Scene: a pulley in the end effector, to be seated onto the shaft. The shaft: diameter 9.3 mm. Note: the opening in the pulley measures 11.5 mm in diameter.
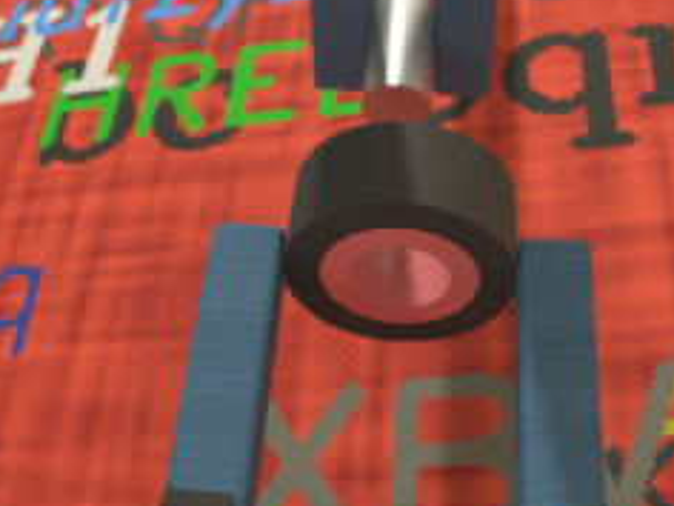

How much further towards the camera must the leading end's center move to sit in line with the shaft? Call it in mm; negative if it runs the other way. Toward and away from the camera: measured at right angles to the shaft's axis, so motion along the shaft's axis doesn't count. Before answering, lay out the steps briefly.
Leading end at [405, 193], shaft at [395, 109]
Gap along the axis ≈ 16.0 mm
Pushed straight on, it lands at [412, 100]
Its miss has a component of 10.2 px towards the camera
Scale that way ≈ 5.4 px/mm
Offset = 10.2 / 5.4 = 1.9 mm
So: -1.9
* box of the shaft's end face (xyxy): [360, 84, 430, 133]
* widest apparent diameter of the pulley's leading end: 220 px
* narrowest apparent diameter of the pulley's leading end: 143 px
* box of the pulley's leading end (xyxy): [296, 115, 516, 260]
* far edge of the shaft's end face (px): [393, 133]
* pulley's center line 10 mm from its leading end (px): [400, 259]
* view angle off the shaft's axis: 45°
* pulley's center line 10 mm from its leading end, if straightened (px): [400, 259]
